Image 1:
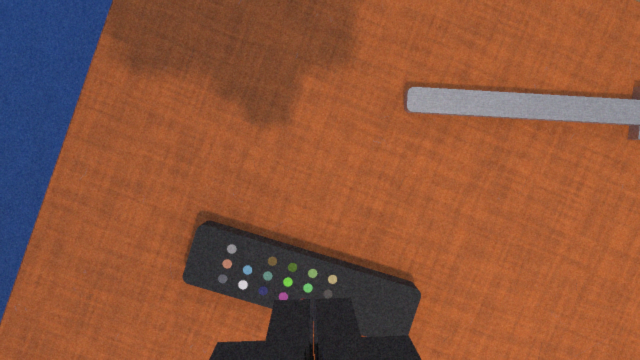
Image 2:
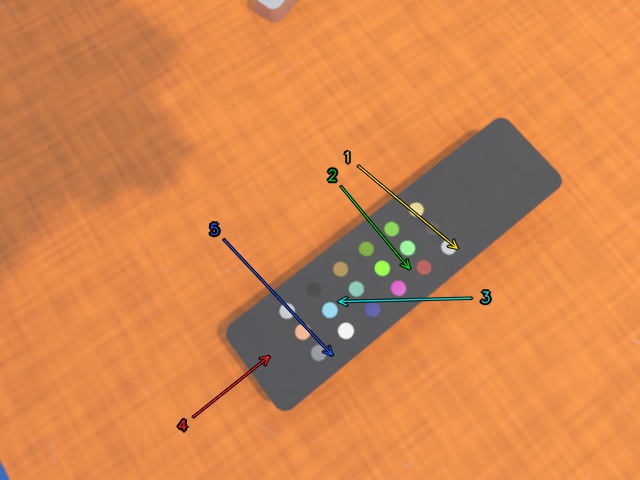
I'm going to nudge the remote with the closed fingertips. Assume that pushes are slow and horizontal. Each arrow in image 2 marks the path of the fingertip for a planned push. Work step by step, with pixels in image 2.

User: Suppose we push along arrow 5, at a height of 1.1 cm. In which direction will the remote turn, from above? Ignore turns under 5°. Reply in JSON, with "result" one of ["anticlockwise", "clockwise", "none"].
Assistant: Center of mass: [397, 256]
Path: [224, 239] to [331, 354]
Looking along the push, its line passes 5.7 cm right of the center of mass.
Pushing on the right turns it counterclockwise.
Answer: {"result": "anticlockwise"}
